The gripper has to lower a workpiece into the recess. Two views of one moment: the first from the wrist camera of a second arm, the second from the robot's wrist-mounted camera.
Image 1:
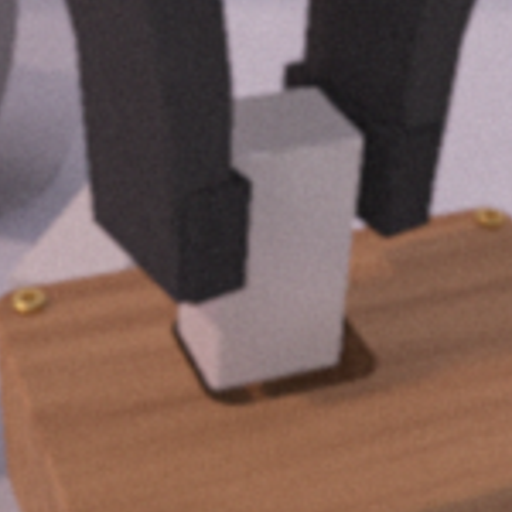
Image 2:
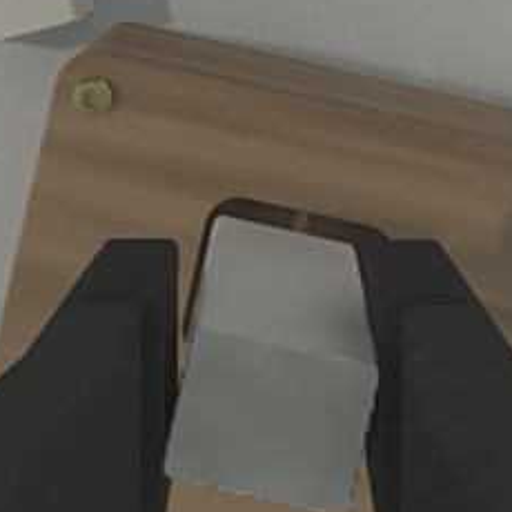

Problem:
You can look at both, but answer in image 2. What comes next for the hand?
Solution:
It's lined up and straight, so slide it straight in.

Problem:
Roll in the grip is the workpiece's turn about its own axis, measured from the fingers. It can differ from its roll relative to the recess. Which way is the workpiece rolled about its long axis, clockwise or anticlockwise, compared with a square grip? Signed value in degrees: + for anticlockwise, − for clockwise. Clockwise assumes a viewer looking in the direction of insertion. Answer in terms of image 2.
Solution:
-12
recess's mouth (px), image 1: x=273, y=345
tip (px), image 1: x=257, y=344
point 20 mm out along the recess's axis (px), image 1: x=282, y=225
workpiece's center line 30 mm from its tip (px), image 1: x=269, y=158
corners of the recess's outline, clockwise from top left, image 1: x=162, y=317, x=324, y=286, x=389, y=373, x=214, y=412
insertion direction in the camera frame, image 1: [-0.05, 0.83, 0.55]
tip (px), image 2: x=273, y=285
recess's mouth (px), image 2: x=289, y=293
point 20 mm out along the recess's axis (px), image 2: x=291, y=360
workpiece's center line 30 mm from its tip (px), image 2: x=271, y=395
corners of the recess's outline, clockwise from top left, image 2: x=212, y=190, x=402, y=233, x=365, y=396, x=174, y=353
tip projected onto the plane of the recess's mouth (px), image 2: x=273, y=285
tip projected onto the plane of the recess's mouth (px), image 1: x=257, y=345

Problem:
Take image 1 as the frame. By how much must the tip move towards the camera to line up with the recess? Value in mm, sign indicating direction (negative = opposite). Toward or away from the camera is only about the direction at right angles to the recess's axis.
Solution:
-0.4
